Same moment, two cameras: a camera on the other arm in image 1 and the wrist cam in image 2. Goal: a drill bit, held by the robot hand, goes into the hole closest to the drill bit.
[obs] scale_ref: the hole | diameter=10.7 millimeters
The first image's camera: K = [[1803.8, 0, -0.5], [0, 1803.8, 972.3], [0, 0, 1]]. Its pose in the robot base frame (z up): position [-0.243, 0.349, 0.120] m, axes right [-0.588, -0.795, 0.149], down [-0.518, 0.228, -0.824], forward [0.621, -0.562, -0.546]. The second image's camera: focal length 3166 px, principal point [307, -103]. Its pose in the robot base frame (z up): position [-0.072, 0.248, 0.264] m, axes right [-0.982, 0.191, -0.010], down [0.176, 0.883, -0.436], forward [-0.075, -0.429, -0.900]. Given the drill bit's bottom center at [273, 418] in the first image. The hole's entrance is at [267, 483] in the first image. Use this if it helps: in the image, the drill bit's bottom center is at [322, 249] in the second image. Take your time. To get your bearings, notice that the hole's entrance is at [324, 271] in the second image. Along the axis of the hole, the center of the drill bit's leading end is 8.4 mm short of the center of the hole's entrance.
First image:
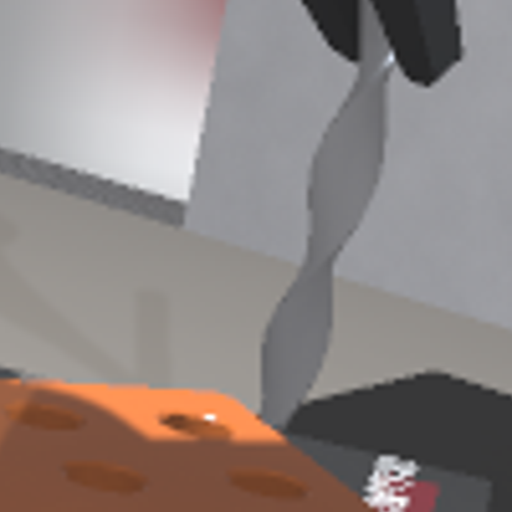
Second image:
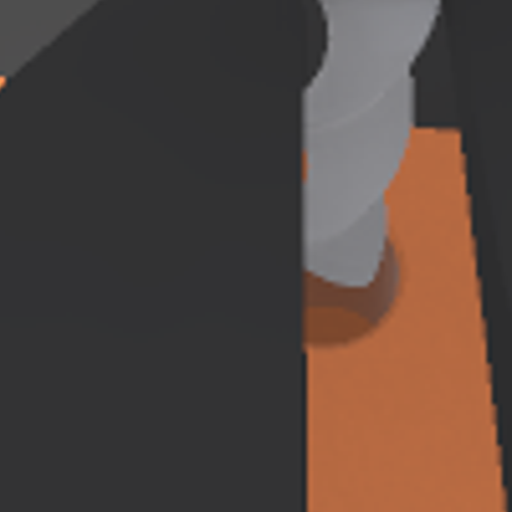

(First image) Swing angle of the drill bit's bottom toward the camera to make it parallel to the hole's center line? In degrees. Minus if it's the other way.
+3

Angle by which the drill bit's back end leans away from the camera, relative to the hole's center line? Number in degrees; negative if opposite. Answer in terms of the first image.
-3

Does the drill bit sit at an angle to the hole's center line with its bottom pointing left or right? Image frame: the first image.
left

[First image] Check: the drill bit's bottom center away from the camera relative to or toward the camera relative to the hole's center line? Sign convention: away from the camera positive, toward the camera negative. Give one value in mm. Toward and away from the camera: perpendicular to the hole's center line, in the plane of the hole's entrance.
-0.7

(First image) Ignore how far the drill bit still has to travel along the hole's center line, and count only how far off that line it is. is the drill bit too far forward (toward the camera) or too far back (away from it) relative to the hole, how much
too far forward, 0.7 mm
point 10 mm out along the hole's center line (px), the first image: [285, 406]
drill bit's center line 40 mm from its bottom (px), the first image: [371, 79]
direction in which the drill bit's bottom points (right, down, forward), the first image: [-0.19, 0.79, 0.59]
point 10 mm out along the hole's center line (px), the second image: [323, 222]
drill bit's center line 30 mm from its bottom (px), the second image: [353, 74]
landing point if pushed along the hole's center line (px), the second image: [323, 289]
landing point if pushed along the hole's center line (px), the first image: [258, 482]
